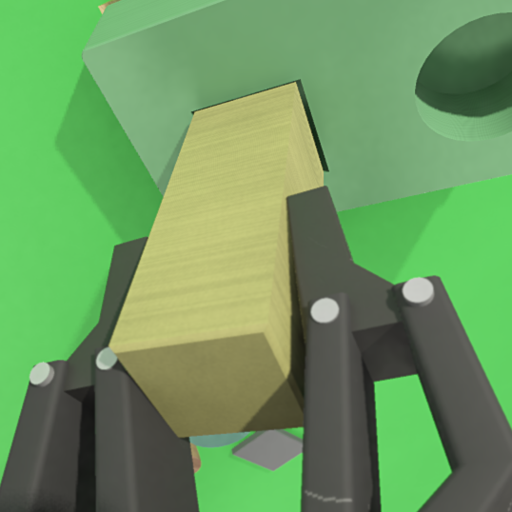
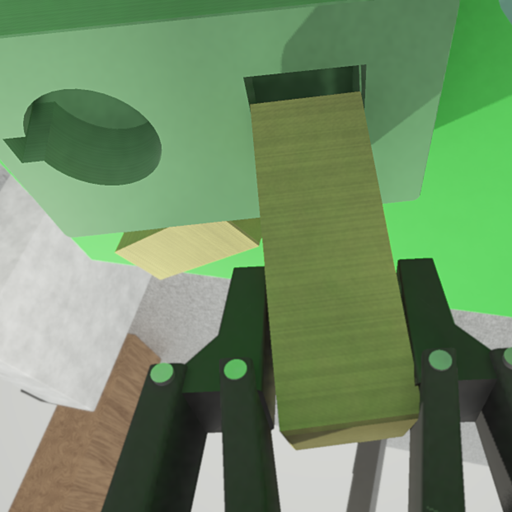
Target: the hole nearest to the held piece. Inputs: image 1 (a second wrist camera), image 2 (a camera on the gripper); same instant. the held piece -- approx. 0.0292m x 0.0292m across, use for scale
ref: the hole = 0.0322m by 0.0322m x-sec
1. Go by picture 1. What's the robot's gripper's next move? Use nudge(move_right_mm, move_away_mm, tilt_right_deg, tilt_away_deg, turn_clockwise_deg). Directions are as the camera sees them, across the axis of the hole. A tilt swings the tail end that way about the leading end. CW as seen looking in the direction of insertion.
nudge(0.4, 2.5, 3, 4, 0)

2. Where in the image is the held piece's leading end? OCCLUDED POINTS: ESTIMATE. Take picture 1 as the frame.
[261, 141]

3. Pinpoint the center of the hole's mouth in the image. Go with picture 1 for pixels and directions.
[262, 142]

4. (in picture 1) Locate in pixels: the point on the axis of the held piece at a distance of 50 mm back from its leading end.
[240, 256]

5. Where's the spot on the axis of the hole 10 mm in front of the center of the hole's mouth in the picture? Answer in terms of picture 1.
[260, 163]

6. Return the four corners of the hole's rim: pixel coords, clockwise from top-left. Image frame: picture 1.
[190, 111], [300, 78], [329, 171], [230, 195]

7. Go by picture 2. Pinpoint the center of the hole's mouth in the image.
[308, 120]

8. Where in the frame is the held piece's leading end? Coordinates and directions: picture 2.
[308, 134]

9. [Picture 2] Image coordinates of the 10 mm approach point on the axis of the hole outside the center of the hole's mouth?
[312, 145]

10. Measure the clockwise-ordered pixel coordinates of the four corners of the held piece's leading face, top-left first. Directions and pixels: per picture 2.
[253, 104], [356, 91], [353, 159], [267, 169]

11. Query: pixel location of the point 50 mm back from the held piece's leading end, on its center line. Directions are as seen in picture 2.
[330, 290]

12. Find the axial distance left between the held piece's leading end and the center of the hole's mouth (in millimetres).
2.9 mm

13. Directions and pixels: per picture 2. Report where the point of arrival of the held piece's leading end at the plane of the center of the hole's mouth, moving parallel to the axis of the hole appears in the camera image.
[307, 126]

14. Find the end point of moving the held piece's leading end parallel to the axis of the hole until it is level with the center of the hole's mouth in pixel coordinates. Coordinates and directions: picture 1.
[261, 135]

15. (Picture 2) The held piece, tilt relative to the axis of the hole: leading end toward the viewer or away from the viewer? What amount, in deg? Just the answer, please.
Toward, 5 deg

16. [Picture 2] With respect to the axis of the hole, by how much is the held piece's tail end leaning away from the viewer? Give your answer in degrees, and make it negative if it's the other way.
5
